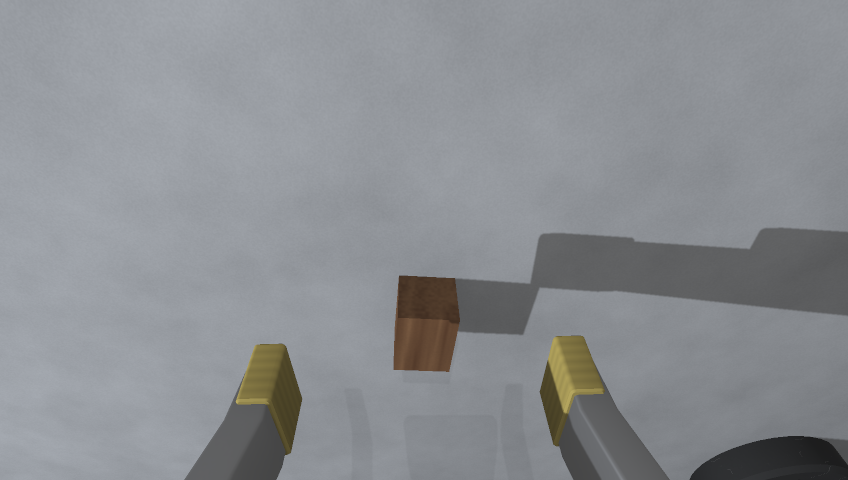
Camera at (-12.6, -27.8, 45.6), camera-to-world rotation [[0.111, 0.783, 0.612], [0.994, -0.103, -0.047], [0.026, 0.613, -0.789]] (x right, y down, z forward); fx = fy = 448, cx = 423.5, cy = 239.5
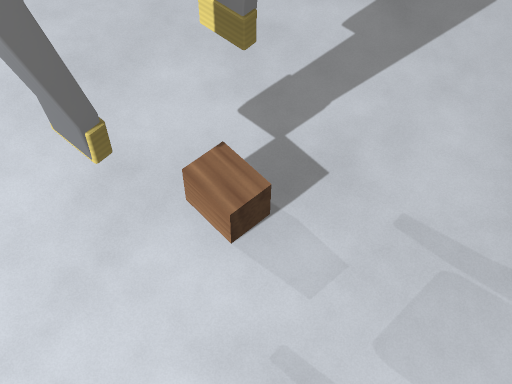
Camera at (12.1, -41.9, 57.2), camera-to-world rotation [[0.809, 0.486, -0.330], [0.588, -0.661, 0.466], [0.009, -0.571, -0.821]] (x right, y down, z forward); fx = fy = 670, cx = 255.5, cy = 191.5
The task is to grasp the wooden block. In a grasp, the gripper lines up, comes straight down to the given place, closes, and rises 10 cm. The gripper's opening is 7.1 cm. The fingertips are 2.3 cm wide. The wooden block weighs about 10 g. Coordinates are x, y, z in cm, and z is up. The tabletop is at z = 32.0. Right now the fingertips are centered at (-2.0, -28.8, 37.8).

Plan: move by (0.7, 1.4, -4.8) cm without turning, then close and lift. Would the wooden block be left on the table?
Yes.
